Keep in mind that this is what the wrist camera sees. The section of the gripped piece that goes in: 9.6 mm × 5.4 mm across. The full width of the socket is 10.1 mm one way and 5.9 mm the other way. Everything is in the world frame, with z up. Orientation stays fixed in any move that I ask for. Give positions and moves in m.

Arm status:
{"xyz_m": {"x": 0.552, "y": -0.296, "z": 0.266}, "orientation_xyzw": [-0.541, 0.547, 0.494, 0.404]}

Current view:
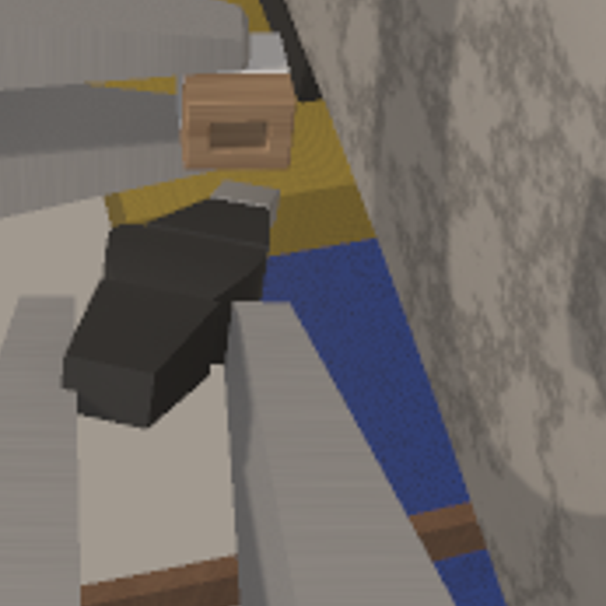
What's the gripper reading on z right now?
0.266
